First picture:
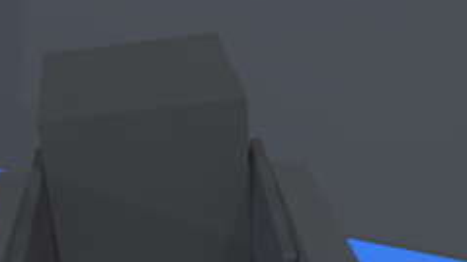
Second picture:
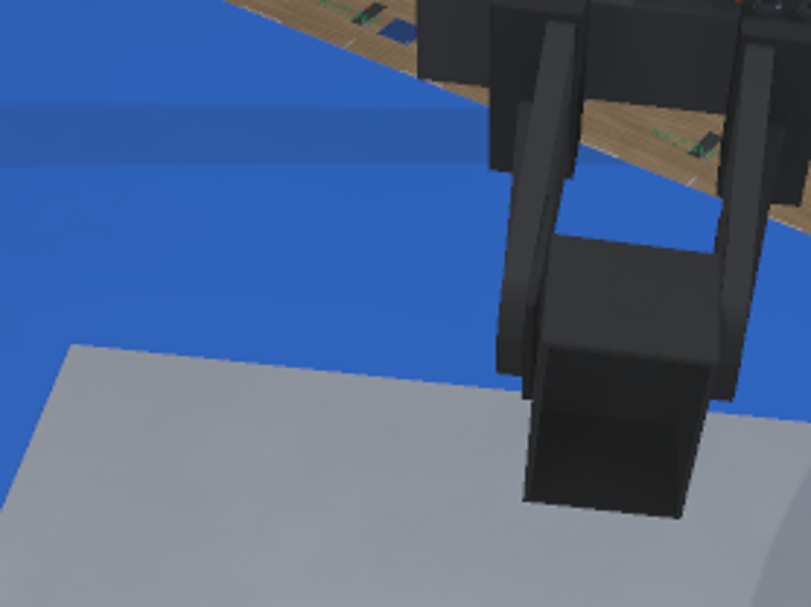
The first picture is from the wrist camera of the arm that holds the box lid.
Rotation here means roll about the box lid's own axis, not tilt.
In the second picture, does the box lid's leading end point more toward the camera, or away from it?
Toward

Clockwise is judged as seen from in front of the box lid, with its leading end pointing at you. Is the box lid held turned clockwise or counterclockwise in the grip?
Clockwise

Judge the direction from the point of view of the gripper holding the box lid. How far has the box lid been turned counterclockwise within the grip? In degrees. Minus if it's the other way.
+3
